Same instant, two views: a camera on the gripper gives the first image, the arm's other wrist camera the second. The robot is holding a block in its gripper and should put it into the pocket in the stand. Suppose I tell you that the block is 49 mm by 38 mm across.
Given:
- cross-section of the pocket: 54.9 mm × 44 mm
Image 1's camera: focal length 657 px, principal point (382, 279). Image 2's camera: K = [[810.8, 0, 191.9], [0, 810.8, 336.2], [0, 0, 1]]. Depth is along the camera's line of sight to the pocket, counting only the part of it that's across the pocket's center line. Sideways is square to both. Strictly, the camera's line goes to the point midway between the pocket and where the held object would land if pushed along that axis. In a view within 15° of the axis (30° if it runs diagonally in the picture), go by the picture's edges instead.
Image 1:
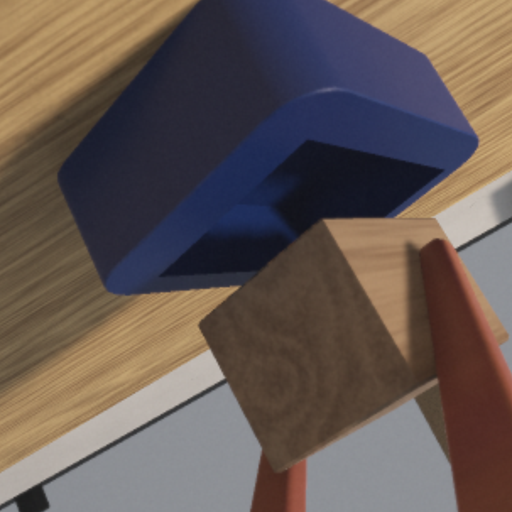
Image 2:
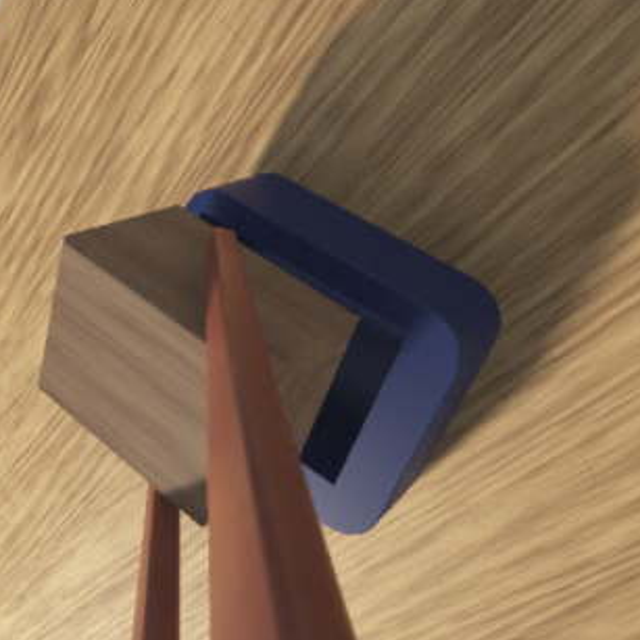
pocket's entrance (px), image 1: (315, 218)
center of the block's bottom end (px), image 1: (325, 264)
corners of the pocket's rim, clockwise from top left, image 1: (157, 277), (307, 139), (445, 169), (320, 267)
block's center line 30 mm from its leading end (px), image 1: (392, 380)
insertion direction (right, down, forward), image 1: [-0.47, -0.85, 0.23]
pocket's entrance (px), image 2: (268, 349)
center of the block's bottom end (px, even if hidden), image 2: (240, 329)
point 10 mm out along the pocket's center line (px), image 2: (243, 363)
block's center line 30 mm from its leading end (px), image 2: (147, 374)
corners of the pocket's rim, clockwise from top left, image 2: (201, 211), (408, 332), (334, 486), (159, 361)
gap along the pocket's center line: 8 mm
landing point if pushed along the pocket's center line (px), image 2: (260, 318)
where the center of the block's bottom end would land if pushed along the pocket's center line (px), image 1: (308, 233)
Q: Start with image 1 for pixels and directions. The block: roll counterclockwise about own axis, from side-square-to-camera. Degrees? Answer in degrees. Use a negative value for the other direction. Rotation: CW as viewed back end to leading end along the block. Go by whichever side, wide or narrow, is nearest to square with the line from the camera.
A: 31
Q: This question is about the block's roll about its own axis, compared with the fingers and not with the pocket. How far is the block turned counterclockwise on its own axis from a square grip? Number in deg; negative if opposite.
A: 1
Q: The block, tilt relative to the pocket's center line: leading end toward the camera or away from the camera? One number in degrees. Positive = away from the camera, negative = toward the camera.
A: -2
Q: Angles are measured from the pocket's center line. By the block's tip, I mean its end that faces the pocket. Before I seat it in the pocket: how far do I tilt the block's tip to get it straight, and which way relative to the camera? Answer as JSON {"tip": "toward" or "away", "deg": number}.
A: {"tip": "away", "deg": 2}
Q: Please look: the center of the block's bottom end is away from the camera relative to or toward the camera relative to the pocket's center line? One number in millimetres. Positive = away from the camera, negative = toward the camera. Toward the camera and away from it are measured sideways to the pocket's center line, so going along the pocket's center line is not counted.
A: 7
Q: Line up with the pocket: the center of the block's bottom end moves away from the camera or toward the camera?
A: toward
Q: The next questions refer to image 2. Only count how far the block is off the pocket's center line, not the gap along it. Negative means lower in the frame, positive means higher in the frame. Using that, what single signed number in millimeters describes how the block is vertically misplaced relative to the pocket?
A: +7 mm
